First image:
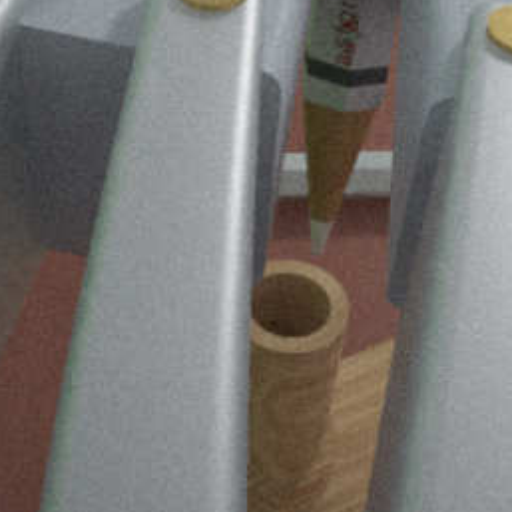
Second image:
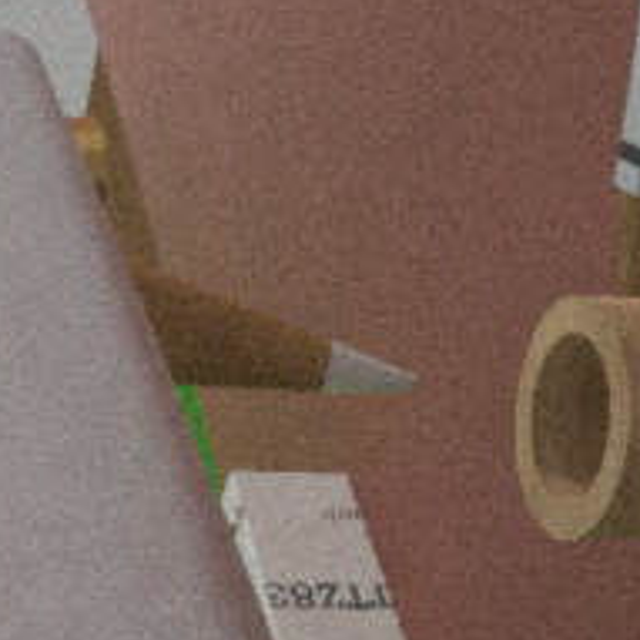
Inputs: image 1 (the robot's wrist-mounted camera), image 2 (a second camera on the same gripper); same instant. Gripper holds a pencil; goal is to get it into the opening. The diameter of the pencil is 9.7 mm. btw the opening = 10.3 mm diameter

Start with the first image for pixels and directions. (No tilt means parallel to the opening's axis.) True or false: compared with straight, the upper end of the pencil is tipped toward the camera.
False

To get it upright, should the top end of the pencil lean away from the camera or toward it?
toward

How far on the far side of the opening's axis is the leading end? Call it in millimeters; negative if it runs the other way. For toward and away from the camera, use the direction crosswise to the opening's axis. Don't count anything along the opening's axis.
-0.4

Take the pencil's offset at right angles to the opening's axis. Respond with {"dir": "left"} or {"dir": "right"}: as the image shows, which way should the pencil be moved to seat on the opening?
{"dir": "left"}

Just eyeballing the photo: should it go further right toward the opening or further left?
It should go further left.
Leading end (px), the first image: (316, 253)
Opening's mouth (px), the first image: (289, 304)
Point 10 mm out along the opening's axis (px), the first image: (295, 254)
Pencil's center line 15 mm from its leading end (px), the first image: (333, 139)
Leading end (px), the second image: (412, 384)
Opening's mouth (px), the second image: (568, 418)
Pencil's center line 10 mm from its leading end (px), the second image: (244, 348)
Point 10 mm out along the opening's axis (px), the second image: (419, 414)
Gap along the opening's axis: 11.3 mm
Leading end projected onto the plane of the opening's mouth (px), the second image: (583, 389)
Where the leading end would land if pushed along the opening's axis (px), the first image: (308, 310)

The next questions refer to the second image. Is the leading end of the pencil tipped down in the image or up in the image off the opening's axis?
Down

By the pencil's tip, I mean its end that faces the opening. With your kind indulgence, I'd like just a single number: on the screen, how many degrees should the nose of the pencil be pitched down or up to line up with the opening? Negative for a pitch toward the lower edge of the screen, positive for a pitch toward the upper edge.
+9.7°
